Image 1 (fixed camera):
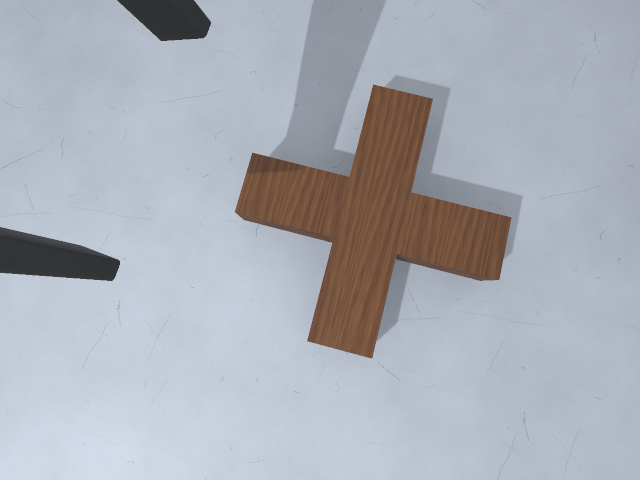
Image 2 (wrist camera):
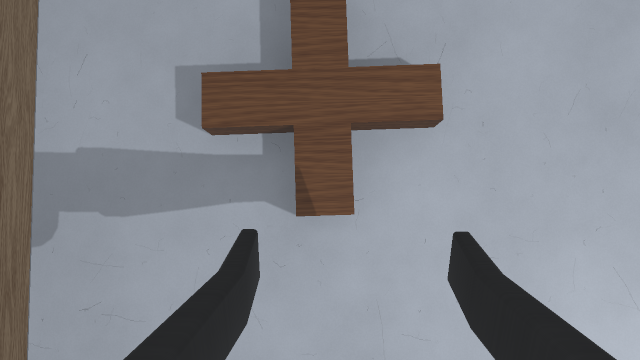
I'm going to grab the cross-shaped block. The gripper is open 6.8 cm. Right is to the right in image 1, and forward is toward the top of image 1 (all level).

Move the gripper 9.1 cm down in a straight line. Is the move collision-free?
No.
